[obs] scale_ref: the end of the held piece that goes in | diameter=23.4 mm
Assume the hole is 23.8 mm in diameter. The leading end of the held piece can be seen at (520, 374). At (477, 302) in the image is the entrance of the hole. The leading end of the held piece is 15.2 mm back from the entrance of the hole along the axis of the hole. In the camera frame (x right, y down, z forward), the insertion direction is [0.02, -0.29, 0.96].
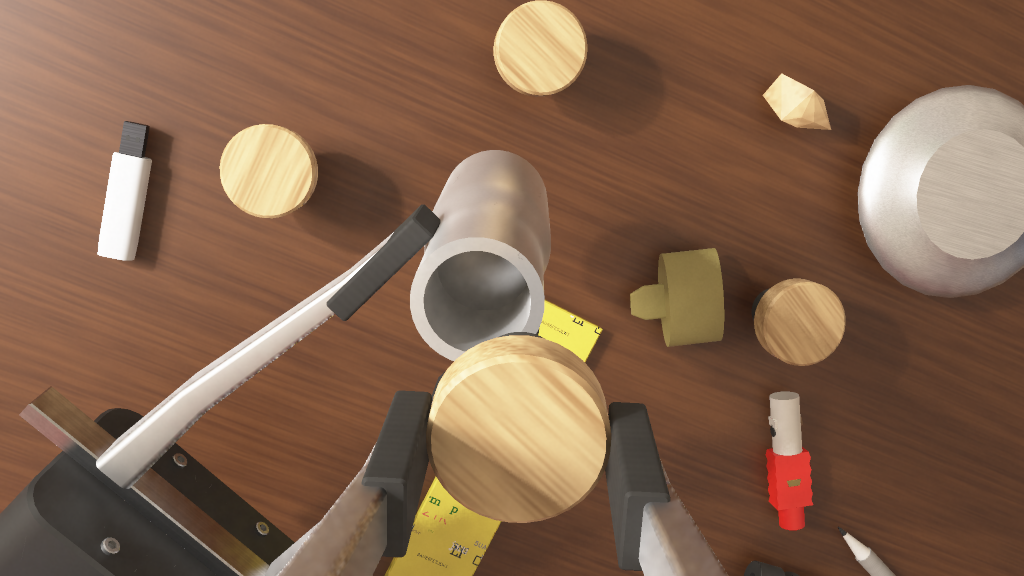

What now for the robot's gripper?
Shift the held piece 1.1 cm left and 1.0 cm towards the camera. Then push it straight in.
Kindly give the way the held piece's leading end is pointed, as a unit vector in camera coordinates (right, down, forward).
[0.02, -0.29, 0.96]
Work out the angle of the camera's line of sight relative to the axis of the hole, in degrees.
18.2
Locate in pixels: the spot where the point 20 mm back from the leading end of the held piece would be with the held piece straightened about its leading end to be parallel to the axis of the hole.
(519, 415)
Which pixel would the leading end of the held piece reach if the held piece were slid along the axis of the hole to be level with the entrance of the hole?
(520, 348)
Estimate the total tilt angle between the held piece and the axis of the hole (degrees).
0.0
